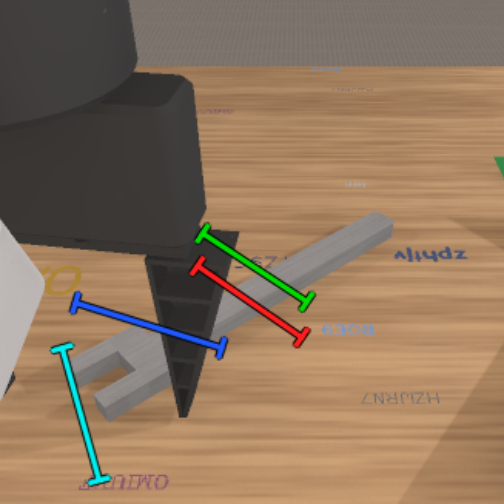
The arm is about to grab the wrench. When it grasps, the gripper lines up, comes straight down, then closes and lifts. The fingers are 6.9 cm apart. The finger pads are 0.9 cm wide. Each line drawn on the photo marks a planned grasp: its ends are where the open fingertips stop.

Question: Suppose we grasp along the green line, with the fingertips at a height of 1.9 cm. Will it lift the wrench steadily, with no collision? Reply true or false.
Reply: false
